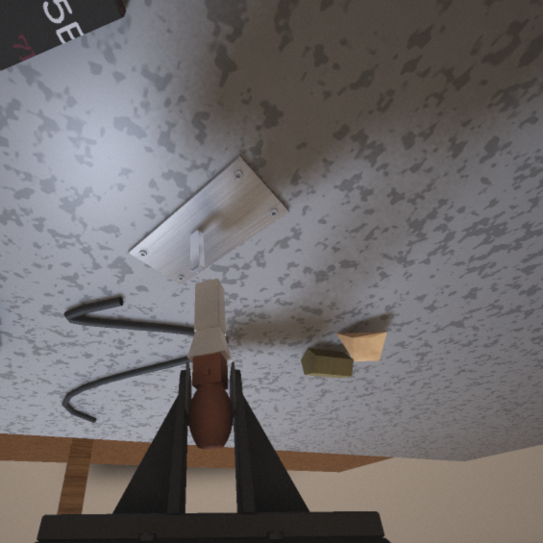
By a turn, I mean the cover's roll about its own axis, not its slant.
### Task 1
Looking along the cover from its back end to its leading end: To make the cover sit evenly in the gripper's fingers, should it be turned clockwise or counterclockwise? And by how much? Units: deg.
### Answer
clockwise, 20.3°
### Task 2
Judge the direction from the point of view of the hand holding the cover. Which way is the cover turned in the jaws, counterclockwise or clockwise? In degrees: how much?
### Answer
counterclockwise, 20.3°
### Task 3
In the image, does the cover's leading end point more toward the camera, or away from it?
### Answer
away
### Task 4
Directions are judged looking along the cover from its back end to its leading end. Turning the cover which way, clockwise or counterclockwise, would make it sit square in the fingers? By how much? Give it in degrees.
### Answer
clockwise, 20.3°
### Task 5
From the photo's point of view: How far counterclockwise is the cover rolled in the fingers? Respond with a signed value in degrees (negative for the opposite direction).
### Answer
20.3
